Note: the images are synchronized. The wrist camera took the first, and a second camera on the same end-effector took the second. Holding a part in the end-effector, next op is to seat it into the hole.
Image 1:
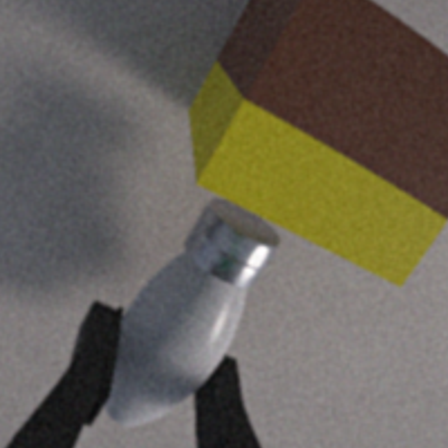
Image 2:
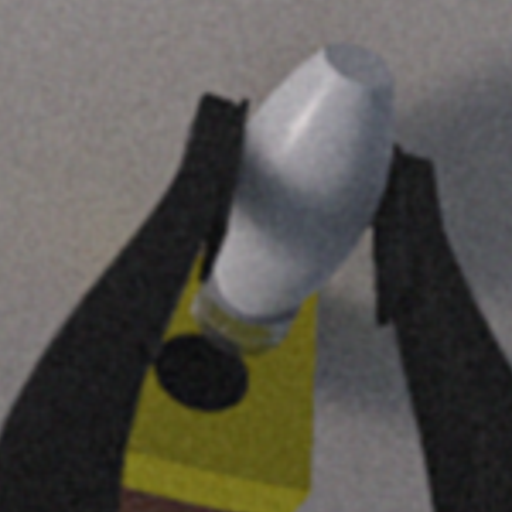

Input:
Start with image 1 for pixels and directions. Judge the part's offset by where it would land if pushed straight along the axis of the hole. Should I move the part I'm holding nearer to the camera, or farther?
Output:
I should move it nearer.
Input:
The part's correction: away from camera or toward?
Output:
Toward the camera.
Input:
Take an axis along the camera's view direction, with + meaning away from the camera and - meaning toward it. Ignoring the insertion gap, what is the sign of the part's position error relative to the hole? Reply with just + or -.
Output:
+
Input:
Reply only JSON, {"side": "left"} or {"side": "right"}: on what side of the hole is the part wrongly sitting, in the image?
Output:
{"side": "left"}
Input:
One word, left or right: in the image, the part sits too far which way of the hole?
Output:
left
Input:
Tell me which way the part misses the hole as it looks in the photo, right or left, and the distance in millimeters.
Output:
Left, 5.7 millimeters
